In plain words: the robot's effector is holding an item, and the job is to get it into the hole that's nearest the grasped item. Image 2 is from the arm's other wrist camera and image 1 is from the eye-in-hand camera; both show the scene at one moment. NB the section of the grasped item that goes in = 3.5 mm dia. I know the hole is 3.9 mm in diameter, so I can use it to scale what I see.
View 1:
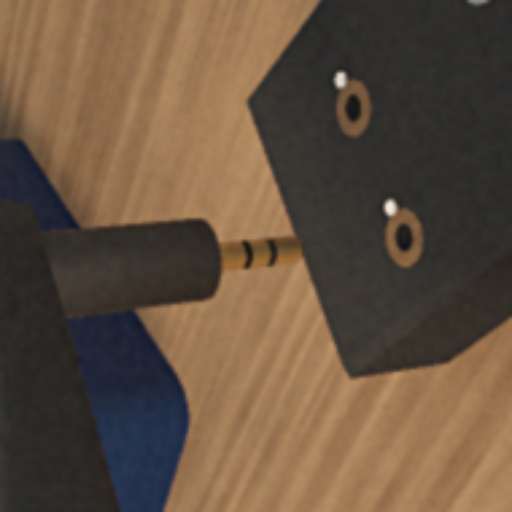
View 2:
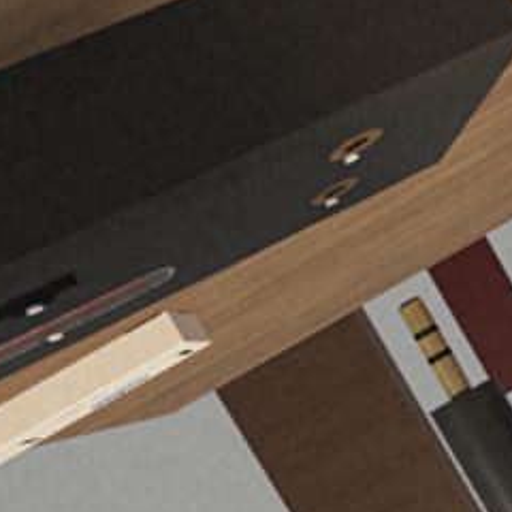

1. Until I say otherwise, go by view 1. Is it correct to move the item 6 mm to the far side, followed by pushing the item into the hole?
Yes. It's already straight, so go ahead.
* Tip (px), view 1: (298, 249)
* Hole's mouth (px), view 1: (404, 237)
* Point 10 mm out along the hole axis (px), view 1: (343, 244)
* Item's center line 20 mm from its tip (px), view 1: (157, 264)
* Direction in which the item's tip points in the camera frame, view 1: [0.89, -0.14, 0.43]
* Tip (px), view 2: (407, 300)
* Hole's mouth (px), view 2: (356, 144)
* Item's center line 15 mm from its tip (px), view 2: (465, 401)
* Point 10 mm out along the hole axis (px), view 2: (394, 212)
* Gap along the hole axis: 21 mm
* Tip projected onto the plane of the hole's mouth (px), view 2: (323, 154)
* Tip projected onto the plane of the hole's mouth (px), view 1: (431, 234)
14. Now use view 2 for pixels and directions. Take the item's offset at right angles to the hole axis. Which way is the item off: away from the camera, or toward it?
toward
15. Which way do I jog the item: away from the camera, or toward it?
away
